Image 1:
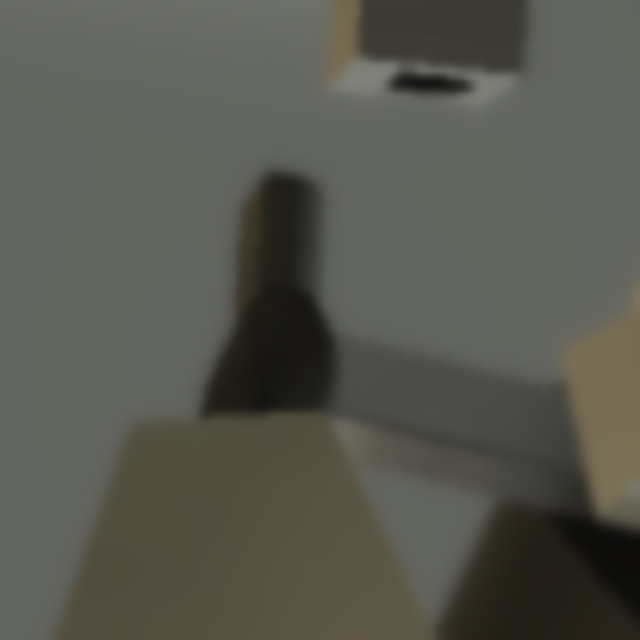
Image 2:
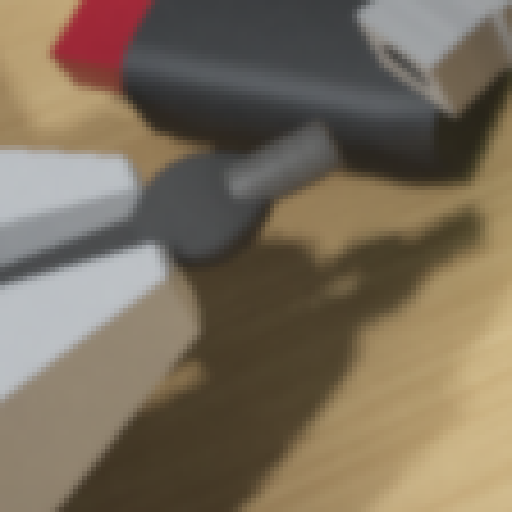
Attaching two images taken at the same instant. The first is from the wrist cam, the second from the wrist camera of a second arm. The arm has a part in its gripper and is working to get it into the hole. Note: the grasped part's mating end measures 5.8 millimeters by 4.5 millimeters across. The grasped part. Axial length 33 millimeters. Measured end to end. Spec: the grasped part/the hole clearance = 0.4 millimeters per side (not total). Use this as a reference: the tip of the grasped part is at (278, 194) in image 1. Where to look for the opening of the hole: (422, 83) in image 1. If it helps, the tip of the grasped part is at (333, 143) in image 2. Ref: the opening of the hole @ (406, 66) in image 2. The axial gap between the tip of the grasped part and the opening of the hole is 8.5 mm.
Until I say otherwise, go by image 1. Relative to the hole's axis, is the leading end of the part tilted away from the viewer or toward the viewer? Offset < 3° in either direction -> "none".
Away
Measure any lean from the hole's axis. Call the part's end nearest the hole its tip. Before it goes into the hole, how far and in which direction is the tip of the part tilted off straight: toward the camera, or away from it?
22° away from the camera
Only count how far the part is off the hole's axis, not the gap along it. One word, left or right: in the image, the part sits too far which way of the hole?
left
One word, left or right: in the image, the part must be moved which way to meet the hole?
right
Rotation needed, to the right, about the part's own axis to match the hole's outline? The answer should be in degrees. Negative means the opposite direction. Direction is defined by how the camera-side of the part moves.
-8
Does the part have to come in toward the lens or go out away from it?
out
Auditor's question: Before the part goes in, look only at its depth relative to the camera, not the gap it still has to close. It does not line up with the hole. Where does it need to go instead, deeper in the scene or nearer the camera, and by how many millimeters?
Deeper in the scene, 6.3 mm
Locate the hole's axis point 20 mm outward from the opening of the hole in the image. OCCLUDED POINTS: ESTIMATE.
(400, 404)
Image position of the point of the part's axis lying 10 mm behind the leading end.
(270, 345)
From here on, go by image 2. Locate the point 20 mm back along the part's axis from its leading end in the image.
(138, 243)
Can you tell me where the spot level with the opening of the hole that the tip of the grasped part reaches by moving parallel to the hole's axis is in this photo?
(396, 84)
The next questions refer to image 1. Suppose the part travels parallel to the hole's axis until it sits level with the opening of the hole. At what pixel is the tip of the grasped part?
(288, 52)
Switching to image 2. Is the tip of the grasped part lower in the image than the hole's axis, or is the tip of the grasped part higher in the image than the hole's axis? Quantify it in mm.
Lower, 0.6 mm
